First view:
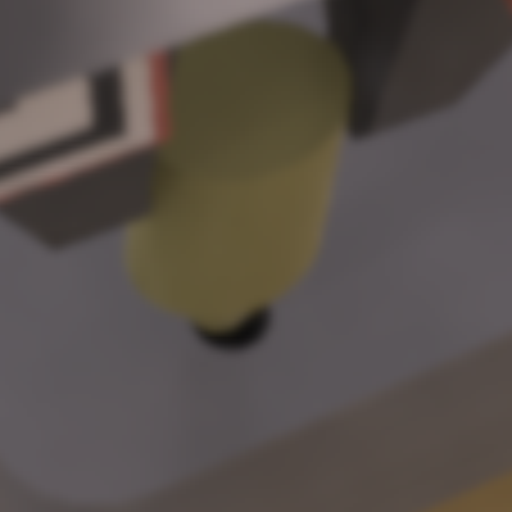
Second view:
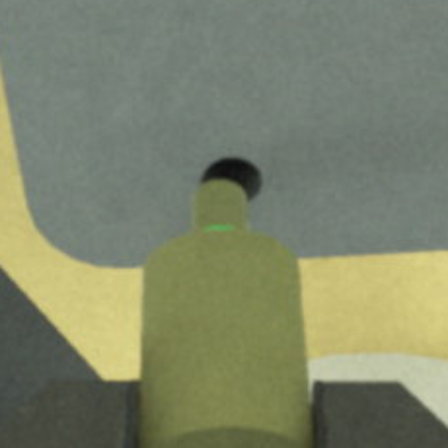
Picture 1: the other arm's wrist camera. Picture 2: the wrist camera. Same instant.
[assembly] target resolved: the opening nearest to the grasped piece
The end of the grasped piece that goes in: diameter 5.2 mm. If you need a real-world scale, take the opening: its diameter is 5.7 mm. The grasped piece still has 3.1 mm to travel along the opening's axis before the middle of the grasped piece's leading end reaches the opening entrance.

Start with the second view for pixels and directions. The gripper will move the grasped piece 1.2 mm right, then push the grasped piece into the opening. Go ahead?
No. Tilt the grasped piece's tail end 5° to the near side, pivoting on its tip. Then make that move, and guide it straight in.
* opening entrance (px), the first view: [230, 315]
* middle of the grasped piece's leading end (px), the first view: [214, 298]
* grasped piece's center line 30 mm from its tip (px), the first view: [243, 109]
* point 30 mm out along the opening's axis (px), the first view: [238, 98]
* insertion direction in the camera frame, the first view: [0.04, 0.52, 0.85]
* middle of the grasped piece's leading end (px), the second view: [219, 199]
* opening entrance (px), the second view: [231, 182]
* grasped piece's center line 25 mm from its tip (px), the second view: [224, 405]
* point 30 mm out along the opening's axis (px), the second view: [236, 406]
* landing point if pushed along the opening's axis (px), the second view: [218, 179]
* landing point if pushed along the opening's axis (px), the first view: [213, 318]

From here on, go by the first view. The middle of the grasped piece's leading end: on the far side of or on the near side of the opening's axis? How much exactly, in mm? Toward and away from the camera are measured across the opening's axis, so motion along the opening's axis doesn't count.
near side, 0.3 mm
